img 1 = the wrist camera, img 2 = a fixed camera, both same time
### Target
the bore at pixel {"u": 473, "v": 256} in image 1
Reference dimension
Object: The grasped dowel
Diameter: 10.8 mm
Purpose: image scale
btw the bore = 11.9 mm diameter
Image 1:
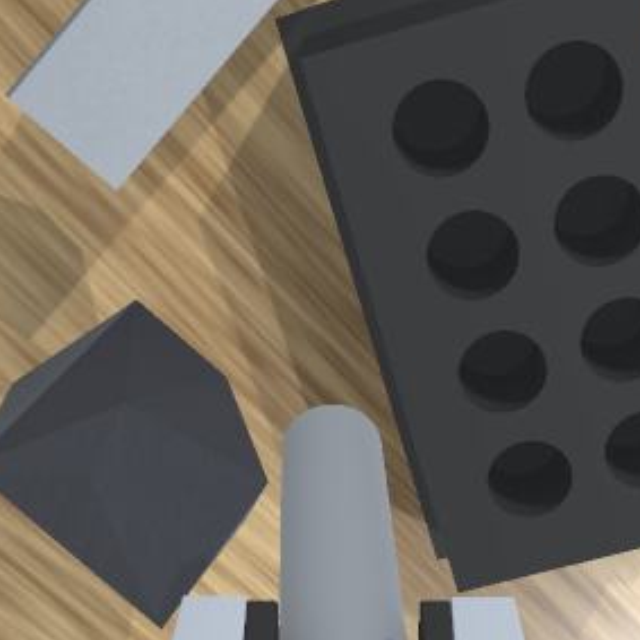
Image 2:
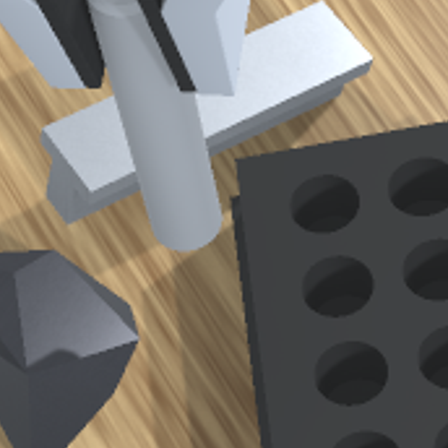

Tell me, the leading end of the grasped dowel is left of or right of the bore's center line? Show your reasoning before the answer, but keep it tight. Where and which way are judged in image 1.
Tip at [331, 445], bore at [473, 256]
Gap along the axis ≈ 33.9 mm
Pushed straight in, it lands at [335, 333]
Its miss has a component of 144.7 px left
Scale that way ≈ 7.76 px/mm
Offset = 144.7 / 7.76 = 18.6 mm
Answer: Left
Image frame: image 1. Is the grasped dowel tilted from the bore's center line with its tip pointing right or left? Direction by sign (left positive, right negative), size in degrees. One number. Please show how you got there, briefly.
Tip at [331, 445]
30 mm back along its center line: [340, 593]
If it were straight, that would be at [327, 590]
The difference has a component of 12.4 px right
At about 11.17 px/mm, that's 12.4 / 11.17 = 1.1 mm
Its rear end leans asin(1.1 / 30) = 2° that way, so its tip points left
Answer: 2
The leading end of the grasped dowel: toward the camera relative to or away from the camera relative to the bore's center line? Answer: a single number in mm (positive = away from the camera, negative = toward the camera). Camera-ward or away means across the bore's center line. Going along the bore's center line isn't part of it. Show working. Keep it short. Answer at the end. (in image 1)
Image 1: tip at [331, 445], bore at [473, 256]
Image 2: tip at [187, 224], bore at [337, 286]
Let g be the gap along the axis, d the offset away from image 1's camera, and s the offset to the right in image 1
s ≈ -18.6 mm
In image 1 it looks 15.7 mm out along the axis: 0.31 g + 0.94 d + 0.16 s = 15.7
In image 2 it looks 13.9 mm out along the axis: 0.52 g - 0.83 d - 0.18 s = 13.9
Solving: g = 34.1 mm, d = 8.6 mm
Answer: 8.6
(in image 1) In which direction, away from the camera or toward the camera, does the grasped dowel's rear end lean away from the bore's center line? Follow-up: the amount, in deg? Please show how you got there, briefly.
Tip at [331, 445]
30 mm back along its center line: [340, 593]
If it were straight, that would be at [327, 590]
The difference has a component of 4.1 px away from the camera
At about 9.58 px/mm, that's 4.1 / 9.58 = 0.4 mm
Its rear end leans asin(0.4 / 30) = 1° that way, so its tip points toward the camera
Answer: Away, 1°
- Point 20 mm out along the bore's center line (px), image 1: [486, 310]
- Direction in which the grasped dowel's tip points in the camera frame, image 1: [-0.07, -0.48, 0.88]
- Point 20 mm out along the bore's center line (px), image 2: [323, 221]
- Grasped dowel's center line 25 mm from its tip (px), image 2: [164, 132]
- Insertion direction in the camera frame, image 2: [0.27, 0.51, 0.82]
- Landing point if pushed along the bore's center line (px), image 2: [221, 332]
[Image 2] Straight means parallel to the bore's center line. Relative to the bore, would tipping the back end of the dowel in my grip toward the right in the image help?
No
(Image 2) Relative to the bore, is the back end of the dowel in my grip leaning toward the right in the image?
Yes
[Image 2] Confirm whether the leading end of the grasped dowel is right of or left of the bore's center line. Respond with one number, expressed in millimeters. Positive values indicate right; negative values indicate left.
-20.3
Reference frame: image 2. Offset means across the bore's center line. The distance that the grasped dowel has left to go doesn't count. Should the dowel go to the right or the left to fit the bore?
It should go to the right.
